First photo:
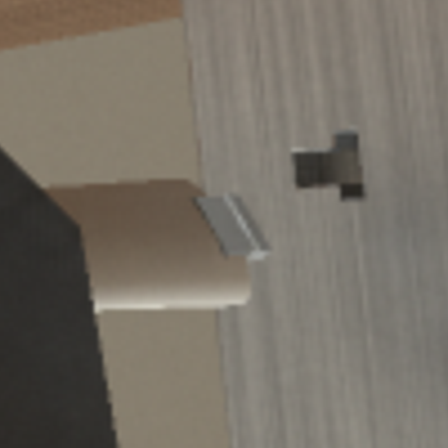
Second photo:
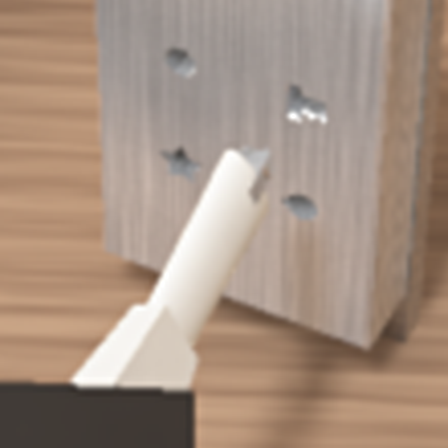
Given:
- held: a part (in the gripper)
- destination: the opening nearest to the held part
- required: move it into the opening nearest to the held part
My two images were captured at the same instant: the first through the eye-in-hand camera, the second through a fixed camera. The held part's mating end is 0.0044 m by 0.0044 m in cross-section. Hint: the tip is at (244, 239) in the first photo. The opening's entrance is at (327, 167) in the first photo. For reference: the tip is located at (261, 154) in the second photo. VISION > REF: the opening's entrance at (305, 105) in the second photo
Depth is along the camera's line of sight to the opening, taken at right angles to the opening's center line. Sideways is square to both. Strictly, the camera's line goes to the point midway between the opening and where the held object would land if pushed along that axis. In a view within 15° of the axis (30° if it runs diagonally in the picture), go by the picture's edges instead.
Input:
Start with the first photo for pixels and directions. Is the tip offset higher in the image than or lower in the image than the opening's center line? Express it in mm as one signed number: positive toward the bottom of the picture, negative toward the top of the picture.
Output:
5
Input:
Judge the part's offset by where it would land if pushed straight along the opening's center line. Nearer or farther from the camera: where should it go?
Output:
nearer
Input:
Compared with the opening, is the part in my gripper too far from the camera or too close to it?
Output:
It's too far from the camera.
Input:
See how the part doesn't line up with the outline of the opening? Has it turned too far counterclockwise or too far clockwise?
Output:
counterclockwise
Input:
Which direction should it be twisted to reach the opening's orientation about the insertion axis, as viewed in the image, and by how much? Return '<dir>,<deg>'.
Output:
clockwise,27
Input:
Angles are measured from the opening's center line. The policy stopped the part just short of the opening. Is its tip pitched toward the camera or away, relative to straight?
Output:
Its tip is pitched toward the camera.
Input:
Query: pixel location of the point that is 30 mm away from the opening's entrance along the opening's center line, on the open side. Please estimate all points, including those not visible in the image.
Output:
(170, 163)
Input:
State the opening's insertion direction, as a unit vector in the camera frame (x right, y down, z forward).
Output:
[0.54, 0.11, 0.83]
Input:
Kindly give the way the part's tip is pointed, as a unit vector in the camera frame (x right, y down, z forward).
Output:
[0.63, 0.09, 0.77]
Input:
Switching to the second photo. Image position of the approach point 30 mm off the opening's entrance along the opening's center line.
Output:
(194, 260)
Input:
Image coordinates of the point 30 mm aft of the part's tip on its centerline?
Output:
(168, 327)
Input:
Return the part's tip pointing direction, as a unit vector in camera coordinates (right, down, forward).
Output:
[0.36, -0.66, 0.67]
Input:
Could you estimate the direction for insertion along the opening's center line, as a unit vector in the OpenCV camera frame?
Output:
[0.46, -0.63, 0.63]
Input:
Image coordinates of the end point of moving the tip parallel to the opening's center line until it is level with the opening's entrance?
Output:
(316, 78)
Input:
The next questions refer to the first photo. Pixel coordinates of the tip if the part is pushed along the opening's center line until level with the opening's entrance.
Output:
(318, 237)
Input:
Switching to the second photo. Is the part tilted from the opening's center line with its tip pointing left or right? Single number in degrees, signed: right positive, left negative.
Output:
-6
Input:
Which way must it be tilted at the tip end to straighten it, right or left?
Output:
right
